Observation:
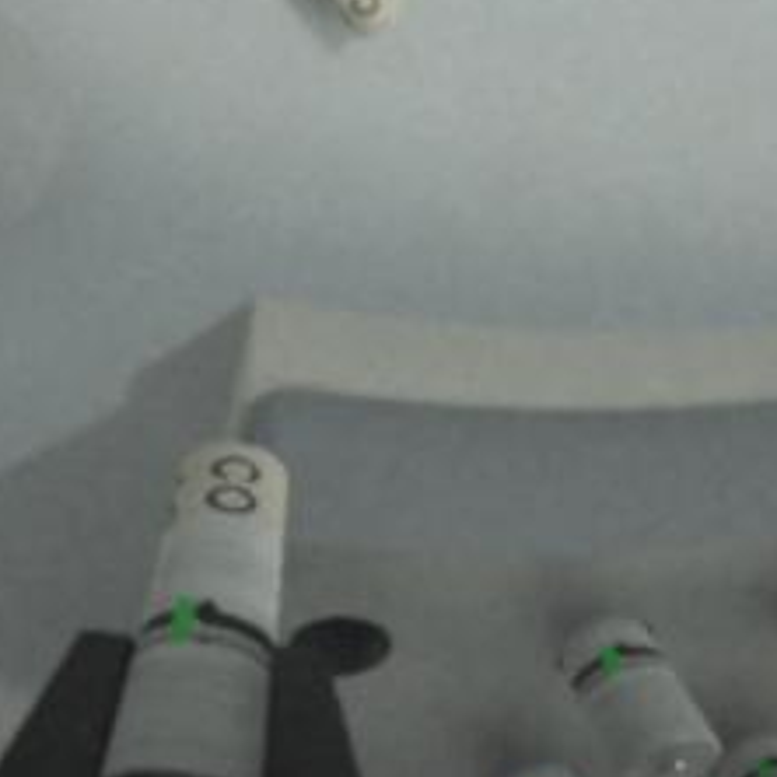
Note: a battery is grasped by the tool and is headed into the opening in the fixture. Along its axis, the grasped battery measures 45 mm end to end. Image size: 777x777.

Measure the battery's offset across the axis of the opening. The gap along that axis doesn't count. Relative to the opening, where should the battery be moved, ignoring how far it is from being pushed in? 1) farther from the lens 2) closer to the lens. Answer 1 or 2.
1

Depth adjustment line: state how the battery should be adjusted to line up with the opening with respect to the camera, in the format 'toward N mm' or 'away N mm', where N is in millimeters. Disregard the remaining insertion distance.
away 28.3 mm

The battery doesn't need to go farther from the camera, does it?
Yes, it does.

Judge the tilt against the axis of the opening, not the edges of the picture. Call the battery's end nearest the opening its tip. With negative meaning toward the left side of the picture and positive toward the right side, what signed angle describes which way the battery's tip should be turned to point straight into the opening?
-3°

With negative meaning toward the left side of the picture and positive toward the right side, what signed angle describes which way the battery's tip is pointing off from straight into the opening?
+3°

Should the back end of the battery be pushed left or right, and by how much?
Right, 3°

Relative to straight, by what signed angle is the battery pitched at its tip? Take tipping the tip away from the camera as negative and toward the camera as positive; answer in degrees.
+6°

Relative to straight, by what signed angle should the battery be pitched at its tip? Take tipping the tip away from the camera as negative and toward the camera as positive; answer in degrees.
-6°

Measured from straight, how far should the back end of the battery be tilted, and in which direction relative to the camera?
6°, toward the camera

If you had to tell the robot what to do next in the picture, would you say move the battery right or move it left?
I'd say move it right.

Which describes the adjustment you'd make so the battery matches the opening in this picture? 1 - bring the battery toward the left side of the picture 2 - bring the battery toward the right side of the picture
2
